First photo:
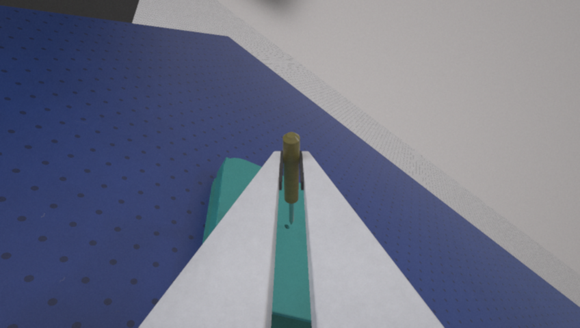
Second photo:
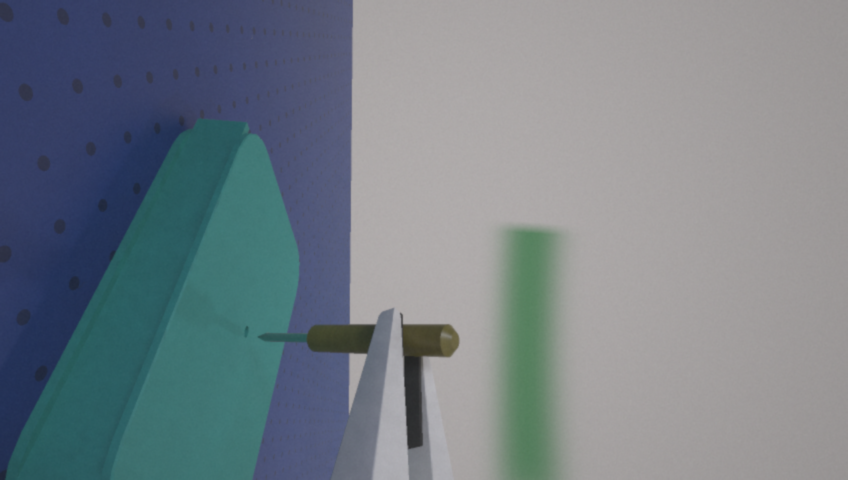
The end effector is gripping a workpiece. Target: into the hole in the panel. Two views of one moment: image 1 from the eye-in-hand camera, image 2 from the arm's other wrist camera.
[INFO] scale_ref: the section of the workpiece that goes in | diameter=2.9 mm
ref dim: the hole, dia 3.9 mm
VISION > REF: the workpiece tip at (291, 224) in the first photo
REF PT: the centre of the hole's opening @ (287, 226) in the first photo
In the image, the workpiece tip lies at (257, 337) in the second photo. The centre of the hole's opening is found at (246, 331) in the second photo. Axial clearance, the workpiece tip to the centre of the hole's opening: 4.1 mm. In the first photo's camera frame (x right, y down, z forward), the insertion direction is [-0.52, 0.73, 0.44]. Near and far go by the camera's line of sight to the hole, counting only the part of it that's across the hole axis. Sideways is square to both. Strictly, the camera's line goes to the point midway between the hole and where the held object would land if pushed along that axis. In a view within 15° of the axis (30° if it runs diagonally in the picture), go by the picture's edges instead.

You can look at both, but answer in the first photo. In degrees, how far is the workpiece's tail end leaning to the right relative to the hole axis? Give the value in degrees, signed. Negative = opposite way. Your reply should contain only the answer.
-21

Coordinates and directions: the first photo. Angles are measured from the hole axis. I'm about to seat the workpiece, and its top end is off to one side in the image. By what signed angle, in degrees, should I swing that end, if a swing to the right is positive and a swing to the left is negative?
21°

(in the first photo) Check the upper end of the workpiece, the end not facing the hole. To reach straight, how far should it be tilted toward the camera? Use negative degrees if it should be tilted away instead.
-28°

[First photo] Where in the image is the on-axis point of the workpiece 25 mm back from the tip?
(291, 201)

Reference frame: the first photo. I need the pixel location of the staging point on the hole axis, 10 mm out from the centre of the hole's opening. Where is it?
(295, 216)

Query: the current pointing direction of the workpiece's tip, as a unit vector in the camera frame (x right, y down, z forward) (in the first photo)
[0.00, 0.71, 0.71]

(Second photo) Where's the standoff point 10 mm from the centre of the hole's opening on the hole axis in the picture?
(275, 333)

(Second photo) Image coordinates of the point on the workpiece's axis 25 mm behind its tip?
(309, 338)

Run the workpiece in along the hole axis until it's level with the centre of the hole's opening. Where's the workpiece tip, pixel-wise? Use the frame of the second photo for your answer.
(245, 336)

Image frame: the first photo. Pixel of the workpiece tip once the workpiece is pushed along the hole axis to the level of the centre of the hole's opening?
(288, 228)
